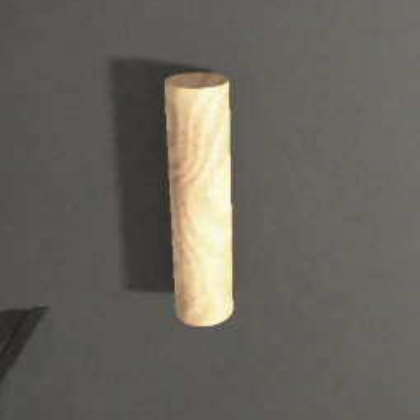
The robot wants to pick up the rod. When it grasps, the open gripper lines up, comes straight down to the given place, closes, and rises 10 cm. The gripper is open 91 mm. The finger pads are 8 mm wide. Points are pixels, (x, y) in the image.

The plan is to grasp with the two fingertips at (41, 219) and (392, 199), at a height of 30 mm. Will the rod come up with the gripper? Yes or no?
No
